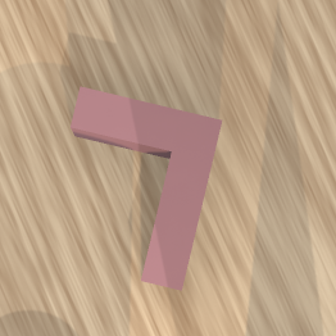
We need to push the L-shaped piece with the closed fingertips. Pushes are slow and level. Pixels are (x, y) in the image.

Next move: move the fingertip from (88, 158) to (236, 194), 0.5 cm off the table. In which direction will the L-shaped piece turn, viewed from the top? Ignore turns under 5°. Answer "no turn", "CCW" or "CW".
no turn
